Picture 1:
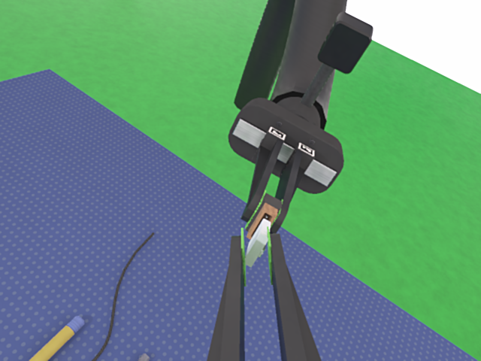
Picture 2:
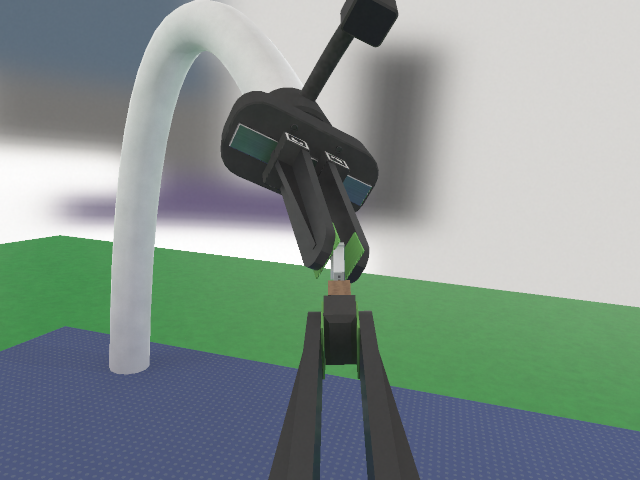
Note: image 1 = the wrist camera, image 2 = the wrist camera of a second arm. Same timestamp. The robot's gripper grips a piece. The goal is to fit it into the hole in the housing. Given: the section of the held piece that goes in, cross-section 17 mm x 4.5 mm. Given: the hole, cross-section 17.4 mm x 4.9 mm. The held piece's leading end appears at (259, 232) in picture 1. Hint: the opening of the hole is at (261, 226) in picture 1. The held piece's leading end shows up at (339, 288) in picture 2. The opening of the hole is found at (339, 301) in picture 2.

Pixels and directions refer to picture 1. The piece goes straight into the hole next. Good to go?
Yes. It's lined up and straight, so slide it straight in.
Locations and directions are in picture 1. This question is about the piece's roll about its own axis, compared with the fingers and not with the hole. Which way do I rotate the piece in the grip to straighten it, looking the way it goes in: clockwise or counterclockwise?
counterclockwise
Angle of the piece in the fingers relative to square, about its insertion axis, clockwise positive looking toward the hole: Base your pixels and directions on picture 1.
+32°
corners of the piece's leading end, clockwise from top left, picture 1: (263, 218), (271, 222), (256, 246), (248, 242)
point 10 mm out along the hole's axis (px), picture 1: (259, 234)
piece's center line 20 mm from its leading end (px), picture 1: (255, 249)
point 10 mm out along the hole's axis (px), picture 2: (339, 285)
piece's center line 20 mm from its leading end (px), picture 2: (338, 261)
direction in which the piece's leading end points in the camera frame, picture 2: [-0.02, 0.52, -0.85]
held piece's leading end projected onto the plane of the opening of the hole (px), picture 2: (339, 301)
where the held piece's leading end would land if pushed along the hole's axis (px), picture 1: (261, 226)
